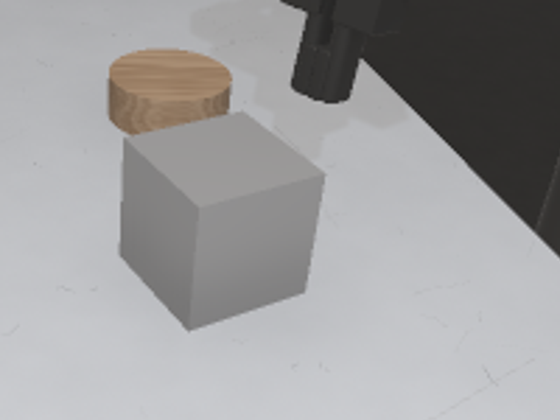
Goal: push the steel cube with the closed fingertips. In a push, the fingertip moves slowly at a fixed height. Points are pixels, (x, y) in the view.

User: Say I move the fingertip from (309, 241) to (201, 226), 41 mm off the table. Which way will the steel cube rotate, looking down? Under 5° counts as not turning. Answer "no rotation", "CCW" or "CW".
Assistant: CW

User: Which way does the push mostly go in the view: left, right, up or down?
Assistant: left
